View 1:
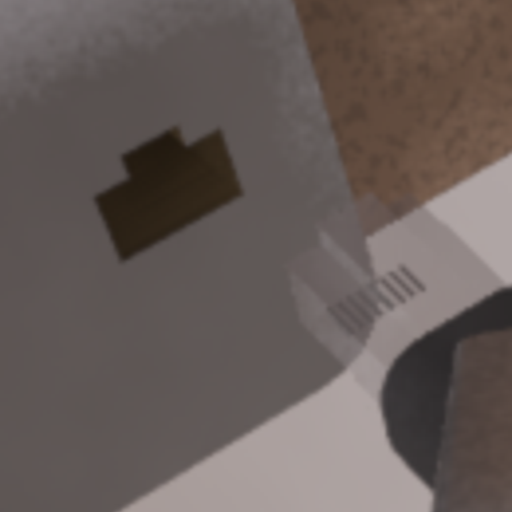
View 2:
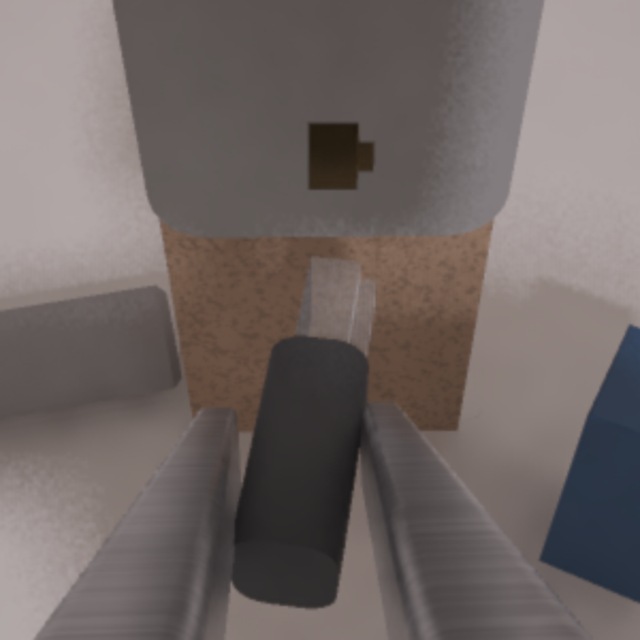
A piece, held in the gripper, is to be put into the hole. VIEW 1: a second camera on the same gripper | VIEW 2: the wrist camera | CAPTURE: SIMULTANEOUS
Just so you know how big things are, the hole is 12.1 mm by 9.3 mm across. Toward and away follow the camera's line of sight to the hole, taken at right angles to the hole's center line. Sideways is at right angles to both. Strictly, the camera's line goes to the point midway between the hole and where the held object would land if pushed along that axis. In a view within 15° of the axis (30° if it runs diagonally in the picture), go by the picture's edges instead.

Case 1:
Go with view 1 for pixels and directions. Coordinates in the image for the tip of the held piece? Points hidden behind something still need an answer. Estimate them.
(353, 255)
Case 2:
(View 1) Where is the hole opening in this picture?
(170, 195)
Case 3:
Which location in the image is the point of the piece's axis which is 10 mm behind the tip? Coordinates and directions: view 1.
(426, 328)
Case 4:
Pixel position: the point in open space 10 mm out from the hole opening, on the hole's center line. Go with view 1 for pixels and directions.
(229, 249)
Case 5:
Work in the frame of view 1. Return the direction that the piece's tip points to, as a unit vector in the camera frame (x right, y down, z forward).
[-0.61, -0.62, 0.50]
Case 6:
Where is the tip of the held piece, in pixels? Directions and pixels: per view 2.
(335, 287)
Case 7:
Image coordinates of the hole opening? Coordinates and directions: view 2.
(333, 157)
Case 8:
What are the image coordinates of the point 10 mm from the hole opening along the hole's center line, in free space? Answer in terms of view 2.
(334, 207)
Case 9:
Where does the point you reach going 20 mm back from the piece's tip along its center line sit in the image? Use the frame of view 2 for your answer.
(314, 404)
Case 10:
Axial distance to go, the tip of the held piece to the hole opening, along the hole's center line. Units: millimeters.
18.5 mm
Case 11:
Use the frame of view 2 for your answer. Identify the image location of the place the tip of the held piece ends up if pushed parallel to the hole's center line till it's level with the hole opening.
(334, 193)
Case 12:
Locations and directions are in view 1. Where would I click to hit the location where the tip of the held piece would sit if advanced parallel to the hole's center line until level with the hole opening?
(238, 156)
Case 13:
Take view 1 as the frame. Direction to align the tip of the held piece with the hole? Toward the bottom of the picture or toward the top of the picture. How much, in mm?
6.2 mm down
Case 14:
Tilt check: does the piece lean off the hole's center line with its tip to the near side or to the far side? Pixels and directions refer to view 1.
Near side
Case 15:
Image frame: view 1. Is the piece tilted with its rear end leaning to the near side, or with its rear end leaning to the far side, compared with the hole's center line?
Far side
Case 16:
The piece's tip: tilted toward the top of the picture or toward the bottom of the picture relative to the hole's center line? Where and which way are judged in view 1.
Up
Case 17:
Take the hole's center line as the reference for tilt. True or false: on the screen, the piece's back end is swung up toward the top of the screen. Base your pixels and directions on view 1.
False
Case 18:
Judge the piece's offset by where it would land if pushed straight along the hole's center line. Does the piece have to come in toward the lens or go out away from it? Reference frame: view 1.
in
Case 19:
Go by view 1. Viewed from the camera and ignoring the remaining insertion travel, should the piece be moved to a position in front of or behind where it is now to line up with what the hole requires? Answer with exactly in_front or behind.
in_front
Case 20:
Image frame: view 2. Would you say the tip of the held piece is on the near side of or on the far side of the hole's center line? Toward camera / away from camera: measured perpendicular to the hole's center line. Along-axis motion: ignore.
Far side
